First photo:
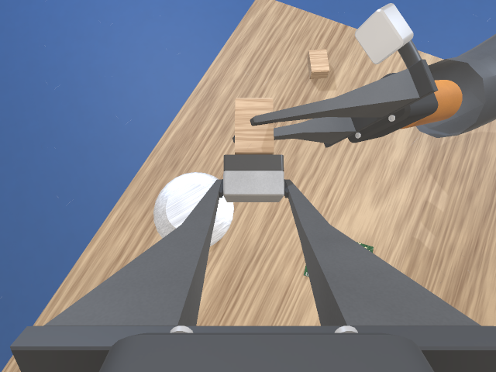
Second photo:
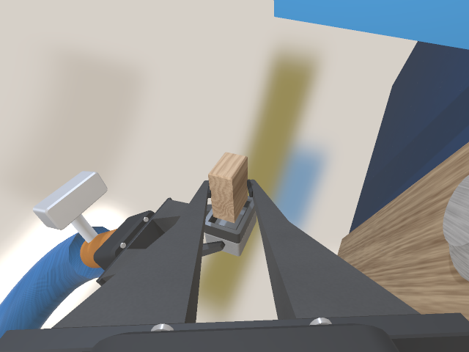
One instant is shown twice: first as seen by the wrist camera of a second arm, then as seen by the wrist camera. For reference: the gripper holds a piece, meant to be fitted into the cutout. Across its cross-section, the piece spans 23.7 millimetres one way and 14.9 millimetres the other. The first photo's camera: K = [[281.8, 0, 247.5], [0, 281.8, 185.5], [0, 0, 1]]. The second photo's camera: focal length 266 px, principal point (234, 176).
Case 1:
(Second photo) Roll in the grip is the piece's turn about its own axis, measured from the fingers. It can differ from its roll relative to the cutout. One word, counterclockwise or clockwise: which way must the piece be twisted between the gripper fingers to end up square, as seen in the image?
counterclockwise
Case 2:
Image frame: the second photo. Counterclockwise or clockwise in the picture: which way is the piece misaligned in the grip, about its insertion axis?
clockwise
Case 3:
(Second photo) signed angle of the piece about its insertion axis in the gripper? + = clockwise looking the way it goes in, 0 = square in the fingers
+25°
